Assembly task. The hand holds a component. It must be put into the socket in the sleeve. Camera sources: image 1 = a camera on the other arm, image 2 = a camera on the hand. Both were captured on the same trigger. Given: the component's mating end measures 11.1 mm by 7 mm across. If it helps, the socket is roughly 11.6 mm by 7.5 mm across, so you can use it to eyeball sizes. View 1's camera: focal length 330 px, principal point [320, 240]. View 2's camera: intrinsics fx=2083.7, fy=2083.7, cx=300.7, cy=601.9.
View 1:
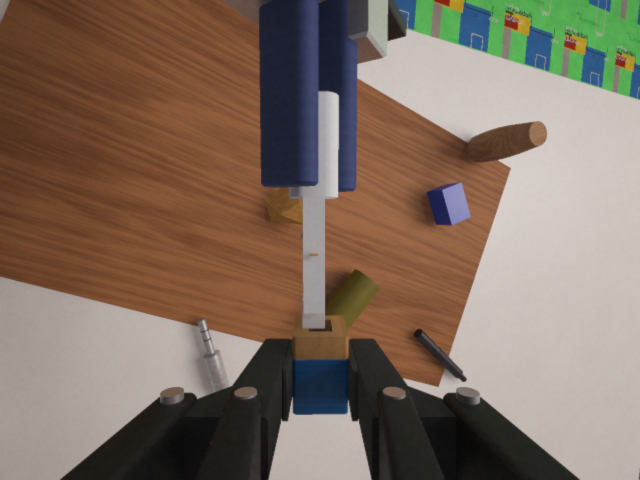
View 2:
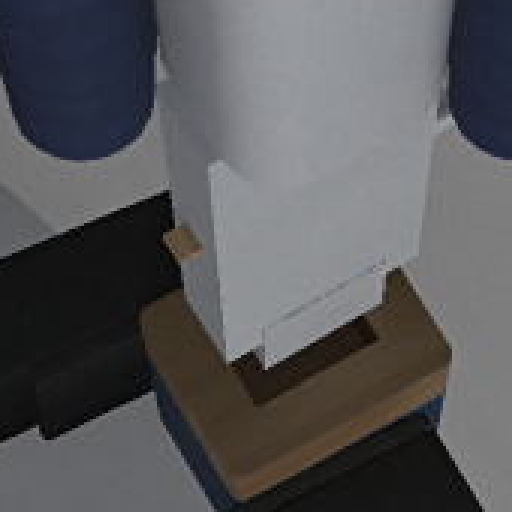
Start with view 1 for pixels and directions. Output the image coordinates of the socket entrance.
[320, 325]

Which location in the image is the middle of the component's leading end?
[313, 322]

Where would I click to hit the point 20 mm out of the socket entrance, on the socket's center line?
[320, 264]

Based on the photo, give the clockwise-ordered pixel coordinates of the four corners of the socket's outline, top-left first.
[308, 319], [330, 319], [332, 331], [308, 331]

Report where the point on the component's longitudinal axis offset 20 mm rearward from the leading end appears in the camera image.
[313, 262]

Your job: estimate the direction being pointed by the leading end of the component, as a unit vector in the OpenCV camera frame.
[0.00, 1.00, 0.08]

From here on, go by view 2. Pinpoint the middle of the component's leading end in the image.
[301, 304]

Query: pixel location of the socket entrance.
[295, 336]

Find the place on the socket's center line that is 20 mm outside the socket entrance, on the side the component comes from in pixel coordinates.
[295, 236]

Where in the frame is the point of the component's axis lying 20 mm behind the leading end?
[301, 200]

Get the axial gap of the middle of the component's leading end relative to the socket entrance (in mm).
0.1

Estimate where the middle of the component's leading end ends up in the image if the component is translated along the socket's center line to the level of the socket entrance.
[301, 305]

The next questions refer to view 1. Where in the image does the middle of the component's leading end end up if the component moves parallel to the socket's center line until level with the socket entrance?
[313, 323]

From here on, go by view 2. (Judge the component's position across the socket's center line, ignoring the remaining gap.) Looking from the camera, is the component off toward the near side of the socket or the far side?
Far side

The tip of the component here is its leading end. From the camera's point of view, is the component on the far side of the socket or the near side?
The far side

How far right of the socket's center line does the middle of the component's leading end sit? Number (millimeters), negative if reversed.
0.5

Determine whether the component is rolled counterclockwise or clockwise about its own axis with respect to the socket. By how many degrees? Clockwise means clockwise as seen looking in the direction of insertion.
1 degree counterclockwise

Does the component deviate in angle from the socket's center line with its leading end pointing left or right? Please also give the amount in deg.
0 degrees

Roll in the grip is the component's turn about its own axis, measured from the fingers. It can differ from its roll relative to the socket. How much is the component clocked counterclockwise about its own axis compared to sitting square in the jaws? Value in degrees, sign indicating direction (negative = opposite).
31
